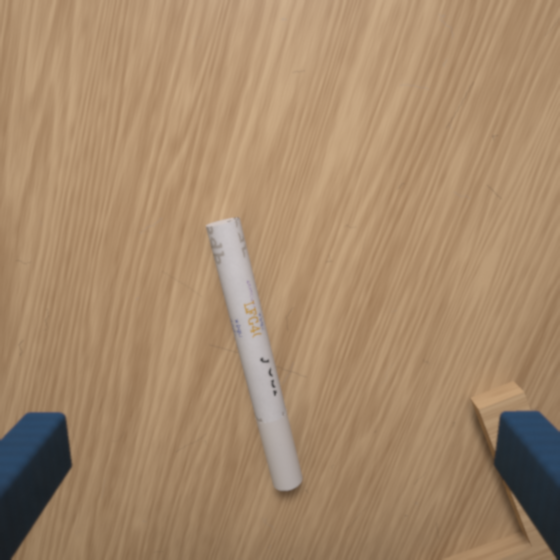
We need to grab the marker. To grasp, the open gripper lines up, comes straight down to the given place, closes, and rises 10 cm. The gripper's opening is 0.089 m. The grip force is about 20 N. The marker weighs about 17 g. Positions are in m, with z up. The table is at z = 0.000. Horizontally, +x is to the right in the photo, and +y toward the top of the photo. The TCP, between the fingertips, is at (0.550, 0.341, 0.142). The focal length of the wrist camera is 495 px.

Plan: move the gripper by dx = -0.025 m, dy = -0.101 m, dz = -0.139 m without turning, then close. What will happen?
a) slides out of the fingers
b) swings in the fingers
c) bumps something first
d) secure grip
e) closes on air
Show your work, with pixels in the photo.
Open fingertips: (151, 459) and (317, 458)
Their height above the table: 0.003 m
Way in: clear.
The fingers overlap it by 0.013 m from their tips.
Width at the pads: 0.015 m
Once gripped, the pads press on it head-on.
Weight: about 17 g
Center of mass: (257, 360), 0.060 m horizontally from the middle of where it's gripped
The pads can hold that.
Answer: d

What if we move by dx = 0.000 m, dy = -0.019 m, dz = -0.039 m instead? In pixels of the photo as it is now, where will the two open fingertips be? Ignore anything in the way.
(131, 421) and (433, 420)

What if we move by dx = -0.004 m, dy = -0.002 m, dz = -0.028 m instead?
(98, 387) and (435, 386)

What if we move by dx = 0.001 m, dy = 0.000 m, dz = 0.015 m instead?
(42, 487) and (536, 486)

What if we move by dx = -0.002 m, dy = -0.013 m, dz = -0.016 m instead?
(93, 451) and (454, 450)
